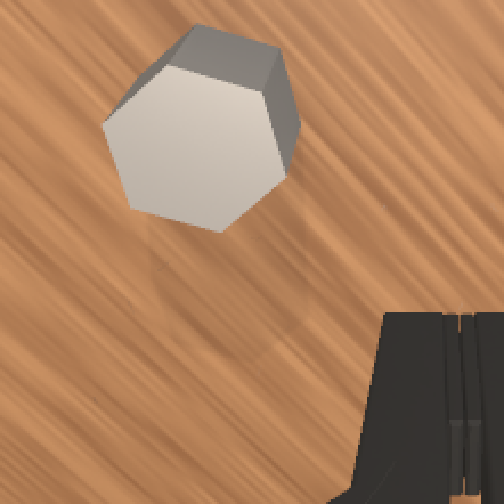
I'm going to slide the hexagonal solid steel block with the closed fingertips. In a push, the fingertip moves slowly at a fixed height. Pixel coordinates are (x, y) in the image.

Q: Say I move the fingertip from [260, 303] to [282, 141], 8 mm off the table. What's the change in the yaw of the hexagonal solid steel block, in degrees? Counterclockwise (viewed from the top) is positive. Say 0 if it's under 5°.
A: 20

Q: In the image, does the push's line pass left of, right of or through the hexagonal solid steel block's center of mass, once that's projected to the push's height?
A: Right of it

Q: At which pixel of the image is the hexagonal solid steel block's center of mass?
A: [208, 124]

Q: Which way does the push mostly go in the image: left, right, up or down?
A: up
